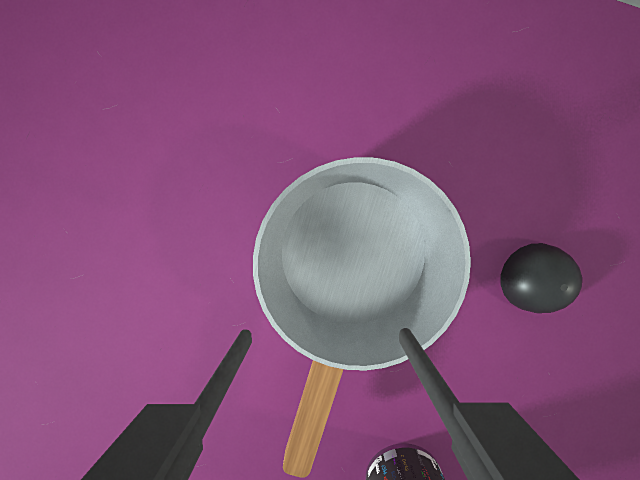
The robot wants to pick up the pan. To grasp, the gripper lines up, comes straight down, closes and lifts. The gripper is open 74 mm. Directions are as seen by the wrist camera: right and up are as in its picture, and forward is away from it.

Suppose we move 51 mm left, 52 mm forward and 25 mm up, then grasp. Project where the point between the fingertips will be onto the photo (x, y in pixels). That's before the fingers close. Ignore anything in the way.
(249, 274)

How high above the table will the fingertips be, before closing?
63 mm

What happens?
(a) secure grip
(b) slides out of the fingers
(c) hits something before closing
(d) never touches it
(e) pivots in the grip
d
